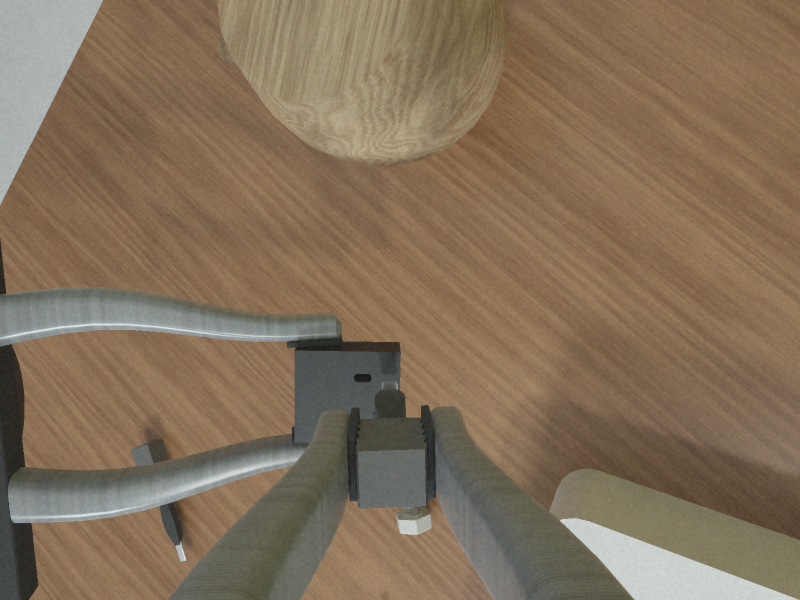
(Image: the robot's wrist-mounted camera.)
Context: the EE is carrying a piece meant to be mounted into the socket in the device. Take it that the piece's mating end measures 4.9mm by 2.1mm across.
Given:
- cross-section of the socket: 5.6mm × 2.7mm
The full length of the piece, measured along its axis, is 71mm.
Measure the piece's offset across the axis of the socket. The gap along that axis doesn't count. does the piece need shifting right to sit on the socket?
no
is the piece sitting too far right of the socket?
yes
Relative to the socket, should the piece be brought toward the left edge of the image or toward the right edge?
It should be brought toward the left edge.
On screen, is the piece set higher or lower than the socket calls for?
lower
